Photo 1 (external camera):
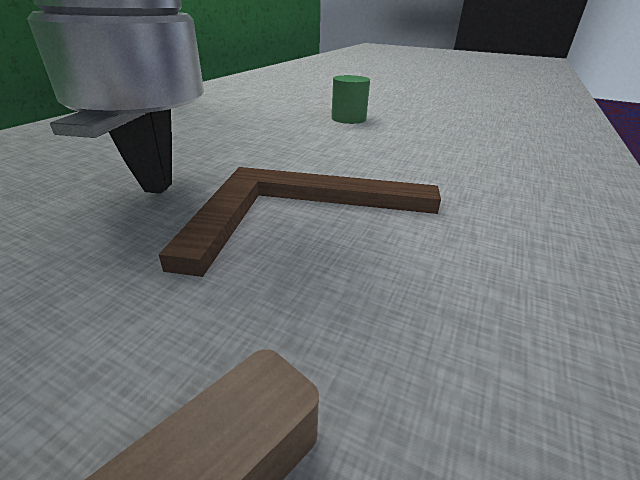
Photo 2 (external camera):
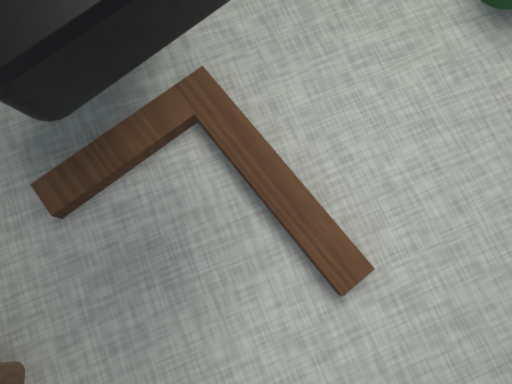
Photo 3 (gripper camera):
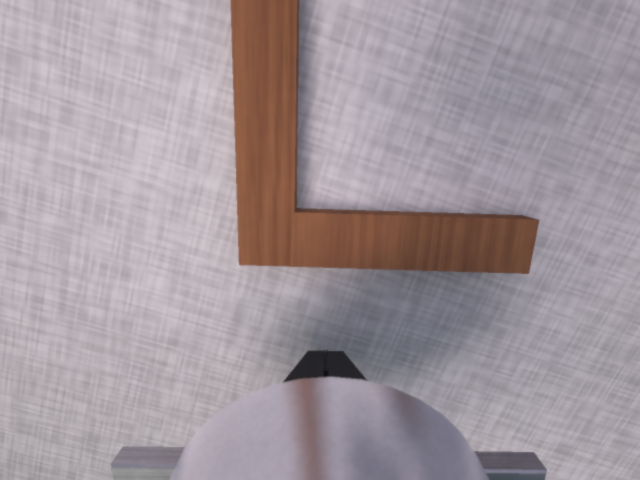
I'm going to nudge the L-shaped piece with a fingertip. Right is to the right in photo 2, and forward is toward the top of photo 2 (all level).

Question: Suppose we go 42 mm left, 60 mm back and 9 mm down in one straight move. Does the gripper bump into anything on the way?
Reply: Yes
